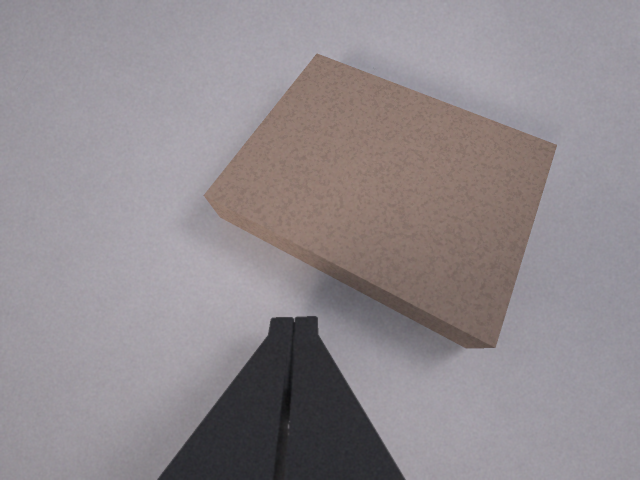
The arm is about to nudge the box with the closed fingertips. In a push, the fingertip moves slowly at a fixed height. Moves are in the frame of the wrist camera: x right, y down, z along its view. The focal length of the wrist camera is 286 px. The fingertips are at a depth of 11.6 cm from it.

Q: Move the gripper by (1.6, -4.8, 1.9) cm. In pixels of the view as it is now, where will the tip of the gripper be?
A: (333, 216)

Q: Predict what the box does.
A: It slides, and turns clockwise by about 5° (seen from above).
